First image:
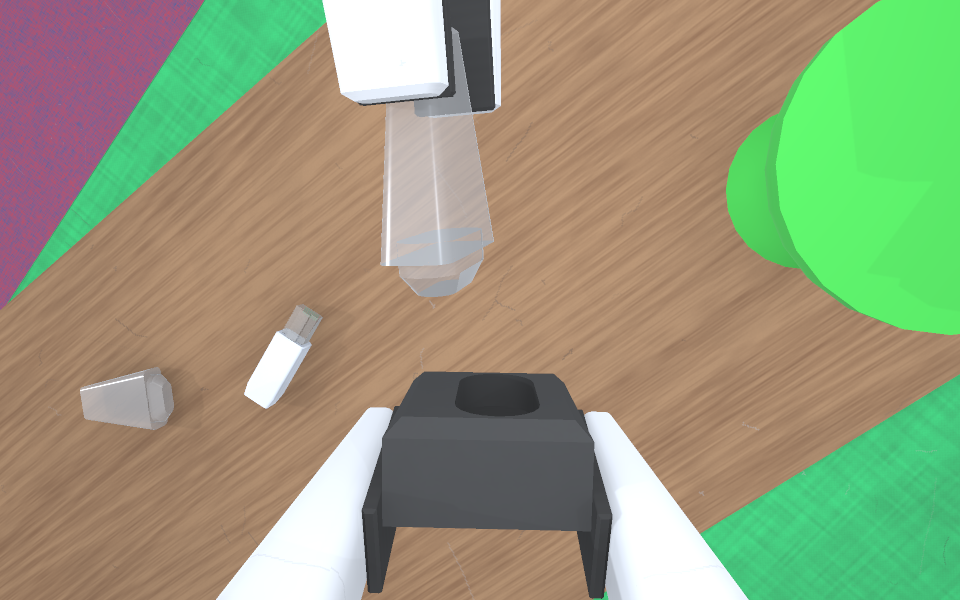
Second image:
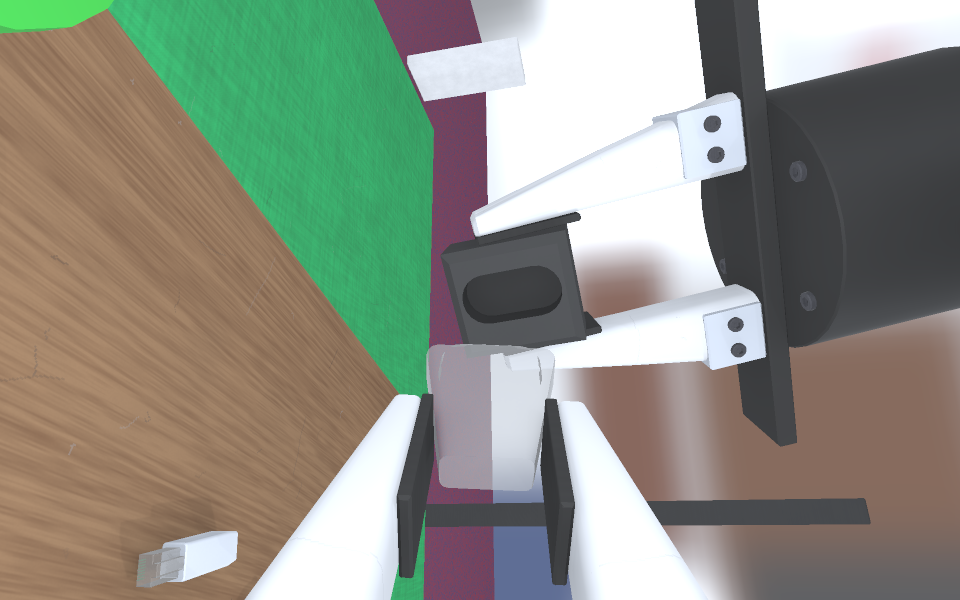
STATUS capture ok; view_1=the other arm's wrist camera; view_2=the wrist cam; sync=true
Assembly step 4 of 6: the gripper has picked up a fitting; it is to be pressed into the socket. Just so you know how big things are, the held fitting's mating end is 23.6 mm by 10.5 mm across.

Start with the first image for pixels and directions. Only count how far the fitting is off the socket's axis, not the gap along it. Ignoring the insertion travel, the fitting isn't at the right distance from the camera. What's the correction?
Bring it closer to the camera.

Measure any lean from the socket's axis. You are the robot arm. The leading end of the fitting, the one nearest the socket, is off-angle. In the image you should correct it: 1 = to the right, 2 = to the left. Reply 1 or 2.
2

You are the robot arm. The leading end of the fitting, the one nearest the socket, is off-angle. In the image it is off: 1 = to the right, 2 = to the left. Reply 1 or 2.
1

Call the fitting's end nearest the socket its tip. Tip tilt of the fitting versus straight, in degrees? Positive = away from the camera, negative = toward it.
+6°

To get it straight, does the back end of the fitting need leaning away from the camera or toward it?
Away from the camera

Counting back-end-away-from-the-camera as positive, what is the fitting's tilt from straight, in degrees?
-6 degrees

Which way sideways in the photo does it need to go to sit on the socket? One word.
right

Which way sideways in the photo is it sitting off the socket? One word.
left
